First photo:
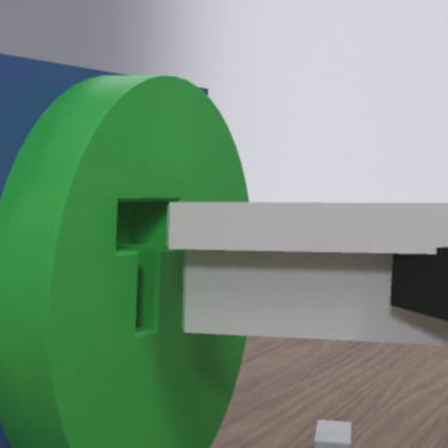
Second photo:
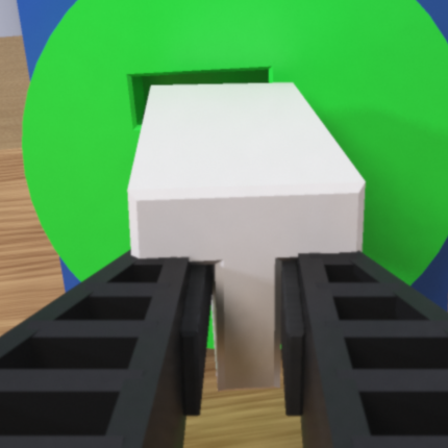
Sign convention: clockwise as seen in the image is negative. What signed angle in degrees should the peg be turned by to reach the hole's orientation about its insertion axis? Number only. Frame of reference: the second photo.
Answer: 3
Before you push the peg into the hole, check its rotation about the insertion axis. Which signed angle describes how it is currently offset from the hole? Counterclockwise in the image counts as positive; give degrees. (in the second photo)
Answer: -3°
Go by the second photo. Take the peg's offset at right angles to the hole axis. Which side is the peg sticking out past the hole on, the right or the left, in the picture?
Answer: right
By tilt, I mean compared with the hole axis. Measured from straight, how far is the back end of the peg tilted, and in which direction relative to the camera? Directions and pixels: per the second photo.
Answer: 4°, toward the camera
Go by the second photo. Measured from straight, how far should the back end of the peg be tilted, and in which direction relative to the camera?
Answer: 4°, away from the camera
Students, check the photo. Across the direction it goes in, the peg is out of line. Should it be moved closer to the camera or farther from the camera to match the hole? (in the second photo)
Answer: Farther
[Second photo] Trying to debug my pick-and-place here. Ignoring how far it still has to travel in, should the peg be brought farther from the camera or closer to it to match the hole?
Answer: Farther
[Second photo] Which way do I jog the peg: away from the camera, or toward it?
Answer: away
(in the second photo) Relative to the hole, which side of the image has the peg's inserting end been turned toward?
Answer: Left
